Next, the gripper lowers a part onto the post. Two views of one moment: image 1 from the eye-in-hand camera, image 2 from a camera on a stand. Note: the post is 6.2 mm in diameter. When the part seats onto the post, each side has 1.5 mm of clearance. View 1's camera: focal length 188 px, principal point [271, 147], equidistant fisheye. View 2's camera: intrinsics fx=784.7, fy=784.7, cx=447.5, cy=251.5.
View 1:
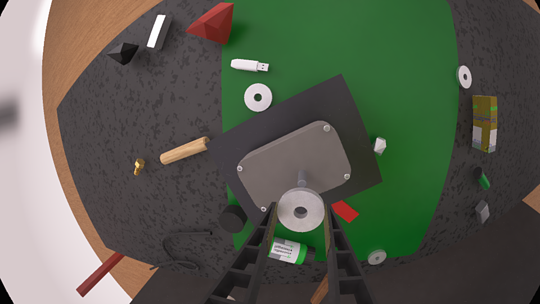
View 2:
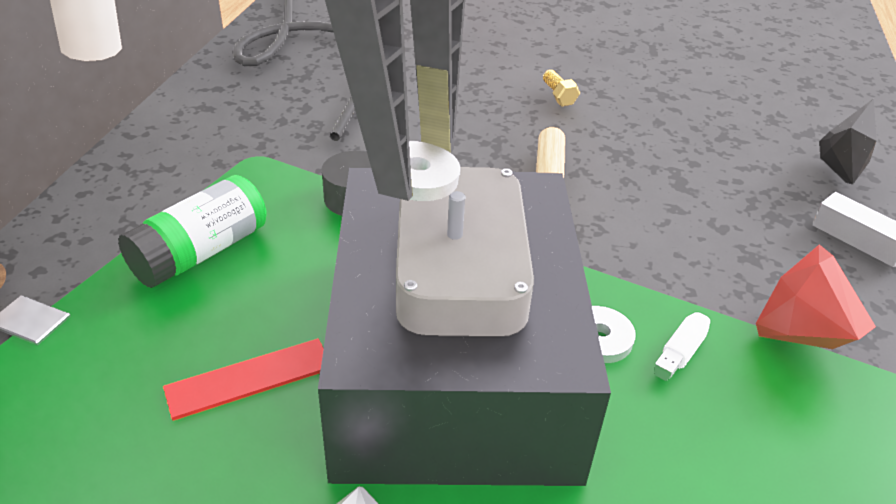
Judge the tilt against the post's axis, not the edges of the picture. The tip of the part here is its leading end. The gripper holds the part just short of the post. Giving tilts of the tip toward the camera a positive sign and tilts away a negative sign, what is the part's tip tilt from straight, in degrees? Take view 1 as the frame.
-4.4°
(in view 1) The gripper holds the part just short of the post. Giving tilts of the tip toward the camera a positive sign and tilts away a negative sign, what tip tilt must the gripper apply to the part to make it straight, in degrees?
+4.4°
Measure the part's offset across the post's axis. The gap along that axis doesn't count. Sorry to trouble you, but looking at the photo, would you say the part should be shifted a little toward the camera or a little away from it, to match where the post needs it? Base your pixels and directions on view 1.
toward
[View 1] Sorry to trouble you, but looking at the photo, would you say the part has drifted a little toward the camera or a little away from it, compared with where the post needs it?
away
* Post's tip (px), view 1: [302, 184]
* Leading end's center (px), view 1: [301, 208]
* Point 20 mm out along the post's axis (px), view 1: [301, 200]
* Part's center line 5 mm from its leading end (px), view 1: [300, 211]
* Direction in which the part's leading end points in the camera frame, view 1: [0.23, -0.18, 0.96]
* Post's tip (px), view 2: [457, 195]
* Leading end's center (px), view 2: [416, 177]
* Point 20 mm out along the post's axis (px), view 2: [459, 150]
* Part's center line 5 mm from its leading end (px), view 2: [418, 166]
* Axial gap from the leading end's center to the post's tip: 2.7 mm
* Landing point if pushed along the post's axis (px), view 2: [416, 182]
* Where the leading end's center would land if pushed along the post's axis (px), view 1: [301, 206]
